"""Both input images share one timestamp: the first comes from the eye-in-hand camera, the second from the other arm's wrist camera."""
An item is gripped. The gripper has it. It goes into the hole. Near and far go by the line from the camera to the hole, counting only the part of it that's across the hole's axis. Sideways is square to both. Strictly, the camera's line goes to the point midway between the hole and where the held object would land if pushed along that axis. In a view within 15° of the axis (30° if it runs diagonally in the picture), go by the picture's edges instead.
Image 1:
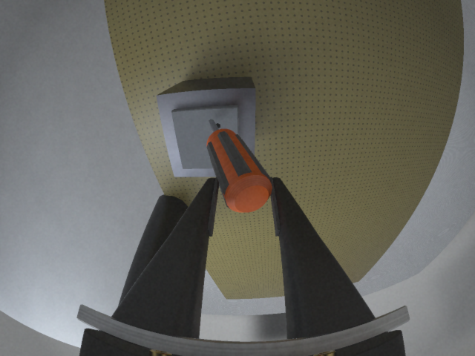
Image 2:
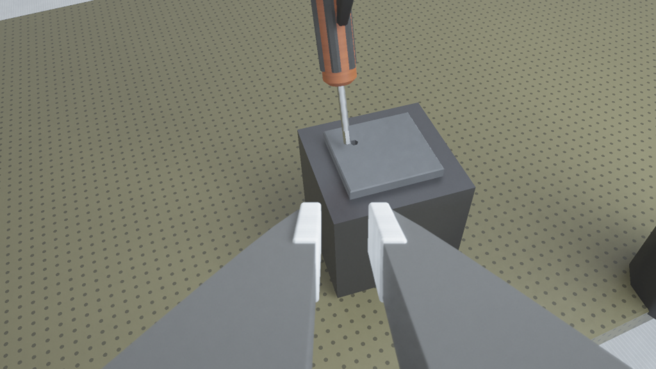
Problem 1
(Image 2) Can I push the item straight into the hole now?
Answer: No. Swing the item's rear end 5° right and 17° closer to the camera, pivoting on its tip. Shift the item 4.7 mm right and 6.5 mm farther from the camera. Then slide it straight in.
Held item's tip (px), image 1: (211, 121)
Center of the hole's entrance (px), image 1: (217, 125)
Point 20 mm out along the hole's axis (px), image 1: (214, 134)
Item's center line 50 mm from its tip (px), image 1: (224, 146)
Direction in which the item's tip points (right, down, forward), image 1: [-0.29, -0.58, 0.76]
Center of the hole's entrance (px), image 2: (354, 142)
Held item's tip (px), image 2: (347, 143)
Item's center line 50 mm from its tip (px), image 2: (339, 70)
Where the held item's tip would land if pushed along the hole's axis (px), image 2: (347, 149)
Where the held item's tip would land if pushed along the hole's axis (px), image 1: (212, 119)
